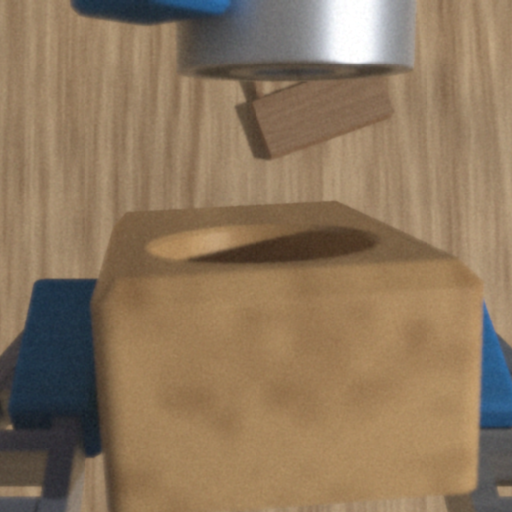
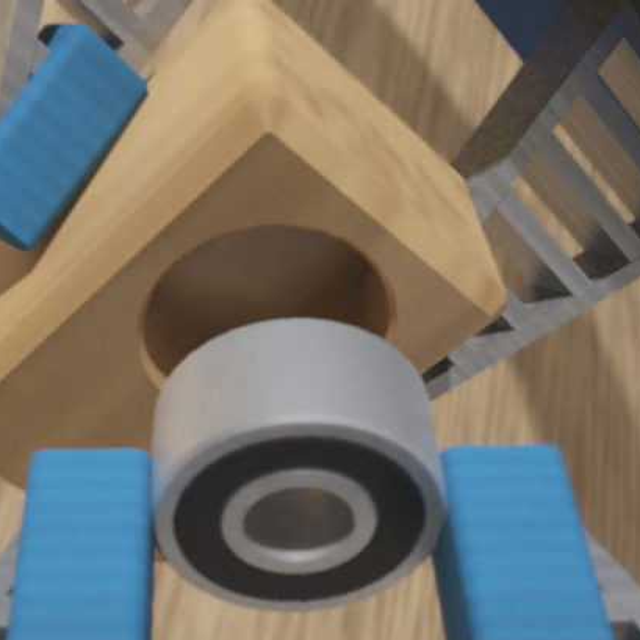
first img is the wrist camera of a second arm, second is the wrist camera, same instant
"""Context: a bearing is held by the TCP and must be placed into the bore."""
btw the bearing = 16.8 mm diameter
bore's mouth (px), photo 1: [262, 241]
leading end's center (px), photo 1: [292, 72]
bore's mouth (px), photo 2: [267, 332]
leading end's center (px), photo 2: [291, 425]
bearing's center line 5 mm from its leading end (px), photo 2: [295, 485]
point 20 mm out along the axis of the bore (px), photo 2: [301, 553]
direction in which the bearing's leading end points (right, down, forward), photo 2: [0.00, -0.71, 0.70]
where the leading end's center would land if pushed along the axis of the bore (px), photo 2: [270, 295]
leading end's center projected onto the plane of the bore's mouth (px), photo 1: [296, 244]
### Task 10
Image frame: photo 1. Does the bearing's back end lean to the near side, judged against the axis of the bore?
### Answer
no
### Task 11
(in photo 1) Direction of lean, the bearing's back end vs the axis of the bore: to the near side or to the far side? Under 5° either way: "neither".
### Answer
neither
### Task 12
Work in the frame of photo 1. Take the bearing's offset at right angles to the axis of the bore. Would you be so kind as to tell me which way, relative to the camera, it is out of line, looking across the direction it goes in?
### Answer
Toward the camera
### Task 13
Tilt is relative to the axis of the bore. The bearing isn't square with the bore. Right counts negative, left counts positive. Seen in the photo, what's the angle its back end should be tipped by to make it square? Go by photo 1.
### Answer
2°
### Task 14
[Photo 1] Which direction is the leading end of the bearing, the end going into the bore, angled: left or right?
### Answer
left
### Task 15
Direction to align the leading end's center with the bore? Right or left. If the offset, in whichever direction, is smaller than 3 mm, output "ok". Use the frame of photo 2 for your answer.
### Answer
ok
